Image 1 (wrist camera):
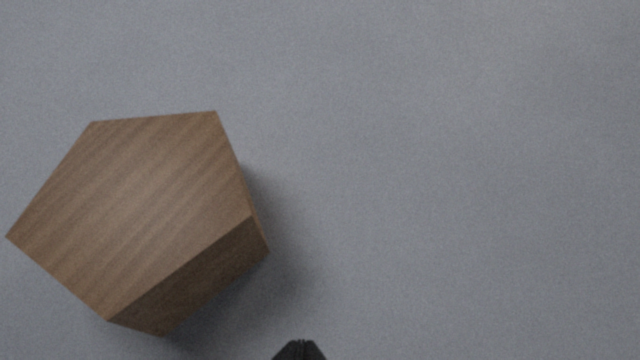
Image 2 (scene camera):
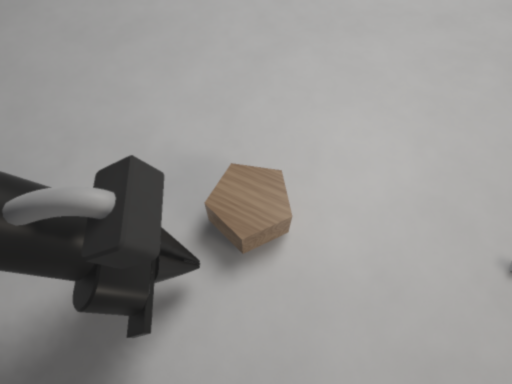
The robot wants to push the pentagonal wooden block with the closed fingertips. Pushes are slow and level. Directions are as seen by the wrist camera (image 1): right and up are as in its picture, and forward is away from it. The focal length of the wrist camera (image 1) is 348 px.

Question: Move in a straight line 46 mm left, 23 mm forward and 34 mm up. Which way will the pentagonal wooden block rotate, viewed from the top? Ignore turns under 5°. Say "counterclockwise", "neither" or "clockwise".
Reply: neither

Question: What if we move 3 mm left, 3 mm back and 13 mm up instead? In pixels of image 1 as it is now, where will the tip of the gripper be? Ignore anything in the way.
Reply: (289, 313)

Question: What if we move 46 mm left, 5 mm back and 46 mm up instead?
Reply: (135, 198)
